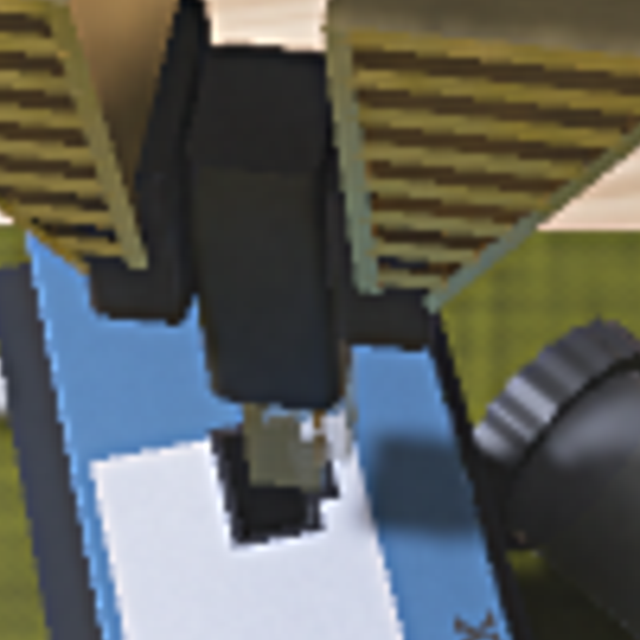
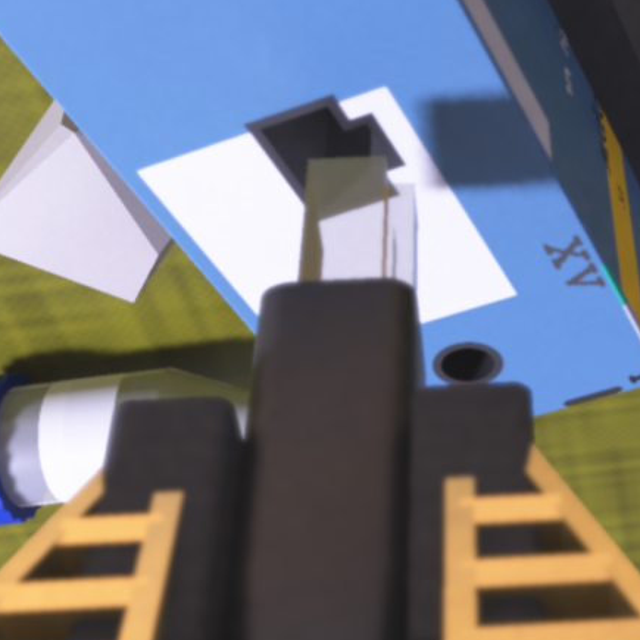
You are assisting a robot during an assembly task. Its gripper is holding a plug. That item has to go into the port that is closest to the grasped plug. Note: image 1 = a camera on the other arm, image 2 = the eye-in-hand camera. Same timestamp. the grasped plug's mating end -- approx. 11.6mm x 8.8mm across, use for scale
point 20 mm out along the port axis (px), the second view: [310, 329]
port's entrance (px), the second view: [324, 160]
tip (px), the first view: [295, 435]

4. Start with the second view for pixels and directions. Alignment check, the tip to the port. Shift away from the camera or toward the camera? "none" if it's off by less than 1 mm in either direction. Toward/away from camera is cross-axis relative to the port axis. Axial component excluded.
away

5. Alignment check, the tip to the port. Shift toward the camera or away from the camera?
away
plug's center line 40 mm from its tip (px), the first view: [269, 161]
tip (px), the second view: [354, 203]

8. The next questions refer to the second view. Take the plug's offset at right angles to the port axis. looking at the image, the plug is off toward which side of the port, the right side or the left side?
the right side

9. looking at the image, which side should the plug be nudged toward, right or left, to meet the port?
left
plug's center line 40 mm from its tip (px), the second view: [329, 621]
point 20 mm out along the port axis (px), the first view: [251, 359]
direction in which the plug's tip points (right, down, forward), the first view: [0.02, 0.49, 0.87]
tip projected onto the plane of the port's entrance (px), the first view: [299, 474]
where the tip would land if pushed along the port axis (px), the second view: [357, 151]

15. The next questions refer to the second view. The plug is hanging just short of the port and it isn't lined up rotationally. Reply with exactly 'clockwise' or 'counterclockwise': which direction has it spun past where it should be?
clockwise
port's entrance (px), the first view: [266, 479]

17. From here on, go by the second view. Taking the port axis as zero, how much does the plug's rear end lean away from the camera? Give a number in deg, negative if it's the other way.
0
